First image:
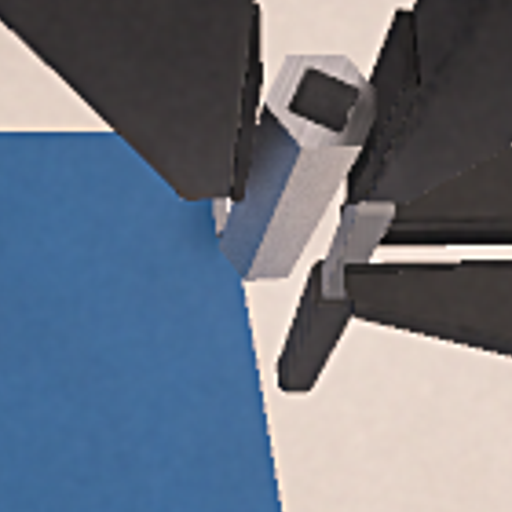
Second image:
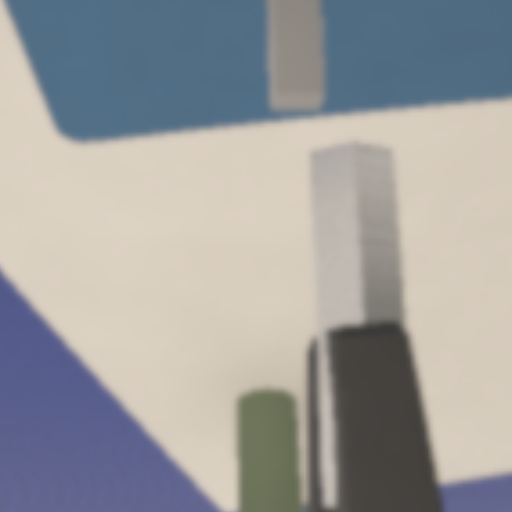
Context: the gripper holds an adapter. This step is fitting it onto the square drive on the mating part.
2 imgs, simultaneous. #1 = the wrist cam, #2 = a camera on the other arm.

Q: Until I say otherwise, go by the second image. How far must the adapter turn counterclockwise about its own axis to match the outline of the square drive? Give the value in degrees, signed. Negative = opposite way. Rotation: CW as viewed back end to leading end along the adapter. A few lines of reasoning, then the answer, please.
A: Across its leading end, its midline runs from (311, 151) to (386, 163)
Matched to the square drive, that would run from (305, 157) to (393, 157)
So it's rolled about 24° clockwise
So: 24
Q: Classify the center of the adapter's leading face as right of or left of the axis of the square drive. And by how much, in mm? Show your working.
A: Leading end at (350, 157), square drive at (297, 101)
Gap along the axis ≈ 2.1 mm
Pushed straight on, it lands at (349, 143)
Its miss has a component of 50.3 px right
Scale that way ≈ 7.35 px/mm
Offset = 50.3 / 7.35 = 6.8 mm
So: 6.8 mm right
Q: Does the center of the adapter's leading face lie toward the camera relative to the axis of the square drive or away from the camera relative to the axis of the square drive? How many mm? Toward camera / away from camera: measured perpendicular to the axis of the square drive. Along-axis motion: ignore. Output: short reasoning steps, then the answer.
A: The second image: leading end at (350, 157), square drive at (297, 101)
The first image: leading end at (261, 244), square drive at (374, 196)
Let g be the gap along the axis, d the offset away from the second image's camera, and s the offset to the right in the second image
s ≈ 6.8 mm
In the second image it looks 8.3 mm out along the axis: 0.95 g + 0.31 d - 0.01 s = 8.3
In the first image it looks -13.4 mm across the axis (right is positive): -0.83 d + 0.55 s = -13.4
Solving: g = 2.1 mm, d = 20.7 mm
So: 20.7 mm away
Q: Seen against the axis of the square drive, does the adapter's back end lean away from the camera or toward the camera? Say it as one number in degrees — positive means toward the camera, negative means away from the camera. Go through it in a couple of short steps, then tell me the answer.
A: If it were straight, the adapter would be seen about 75° from end-on
It's seen about 71° from end-on
Its back end leans 75 - 71 = 4° toward the camera, so its leading end points away from the camera
So: 4
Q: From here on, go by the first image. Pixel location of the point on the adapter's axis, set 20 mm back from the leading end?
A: (281, 197)
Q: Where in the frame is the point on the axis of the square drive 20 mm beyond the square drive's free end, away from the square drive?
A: (398, 143)
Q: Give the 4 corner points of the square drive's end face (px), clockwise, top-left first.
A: (354, 178), (392, 179), (394, 214), (356, 213)
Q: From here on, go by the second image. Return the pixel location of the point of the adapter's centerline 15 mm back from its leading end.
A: (356, 258)
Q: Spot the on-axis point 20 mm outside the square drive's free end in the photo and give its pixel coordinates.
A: (301, 259)
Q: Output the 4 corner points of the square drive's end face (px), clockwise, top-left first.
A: (274, 93), (325, 94), (318, 109), (270, 109)
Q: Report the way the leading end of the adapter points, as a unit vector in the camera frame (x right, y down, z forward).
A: [-0.02, -0.97, 0.24]
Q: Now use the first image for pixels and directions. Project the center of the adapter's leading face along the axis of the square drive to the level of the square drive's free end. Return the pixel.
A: (260, 249)
